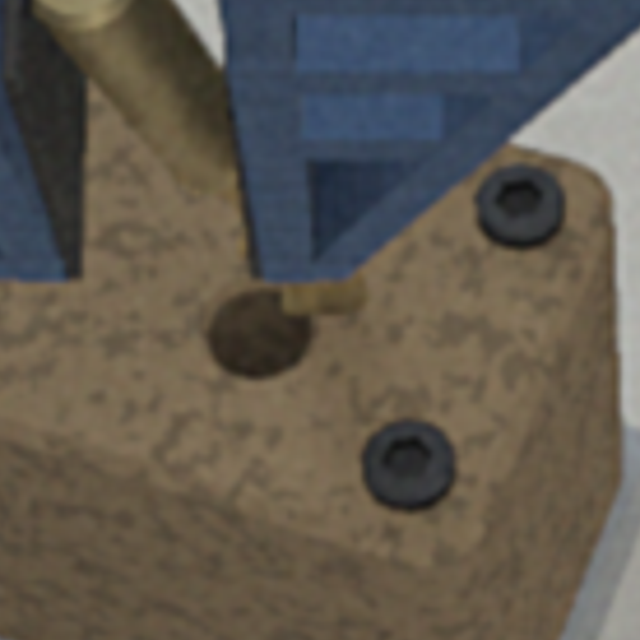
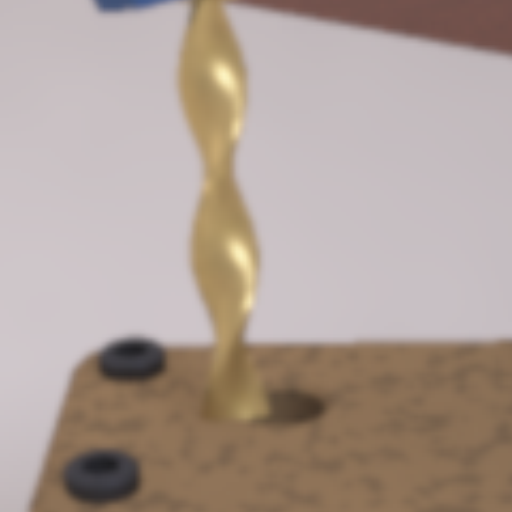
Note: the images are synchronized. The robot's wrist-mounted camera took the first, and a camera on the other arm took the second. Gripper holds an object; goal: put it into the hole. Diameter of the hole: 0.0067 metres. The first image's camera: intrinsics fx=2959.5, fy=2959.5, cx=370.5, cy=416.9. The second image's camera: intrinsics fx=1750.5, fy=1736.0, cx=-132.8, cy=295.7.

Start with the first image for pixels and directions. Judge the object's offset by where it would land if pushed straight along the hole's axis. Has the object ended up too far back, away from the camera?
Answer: Yes
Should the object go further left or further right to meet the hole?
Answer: left
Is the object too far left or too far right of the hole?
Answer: right
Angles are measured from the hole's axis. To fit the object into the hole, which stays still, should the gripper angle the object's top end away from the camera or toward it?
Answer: Angle the top end 16 degrees away from the camera.
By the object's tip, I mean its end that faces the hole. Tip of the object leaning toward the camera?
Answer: No
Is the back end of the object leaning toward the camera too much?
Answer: Yes
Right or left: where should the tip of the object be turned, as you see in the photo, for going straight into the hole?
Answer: left
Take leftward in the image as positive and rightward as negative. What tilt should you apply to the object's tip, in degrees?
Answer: 8°
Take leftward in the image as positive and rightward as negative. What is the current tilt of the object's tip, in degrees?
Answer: -8°
